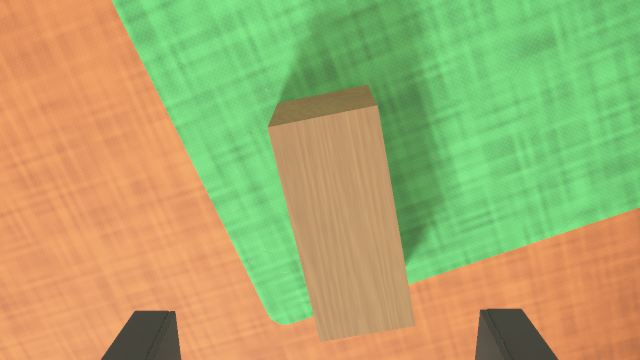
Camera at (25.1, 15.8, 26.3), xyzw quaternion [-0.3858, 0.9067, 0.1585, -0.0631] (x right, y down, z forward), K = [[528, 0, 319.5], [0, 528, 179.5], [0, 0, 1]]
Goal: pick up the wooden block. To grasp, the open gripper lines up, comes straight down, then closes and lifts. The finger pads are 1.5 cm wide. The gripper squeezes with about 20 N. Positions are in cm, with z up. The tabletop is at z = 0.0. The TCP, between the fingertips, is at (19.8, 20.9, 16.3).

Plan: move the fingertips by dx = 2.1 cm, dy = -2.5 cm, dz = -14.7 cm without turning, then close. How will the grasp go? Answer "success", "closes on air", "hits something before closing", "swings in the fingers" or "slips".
slips
